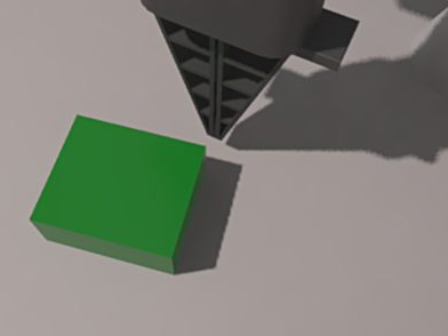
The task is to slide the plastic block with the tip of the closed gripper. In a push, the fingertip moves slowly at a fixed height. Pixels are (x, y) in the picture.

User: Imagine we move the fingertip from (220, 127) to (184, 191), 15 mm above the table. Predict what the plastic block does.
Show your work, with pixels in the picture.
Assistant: In the picture, it goes mostly down.
The center of mass is at (125, 193).
The push's line passes right of the center of mass.
Pushing down, right of the center of mass, turns it clockwise.
Answer: It slides, and turns clockwise by about 25° (seen from above).
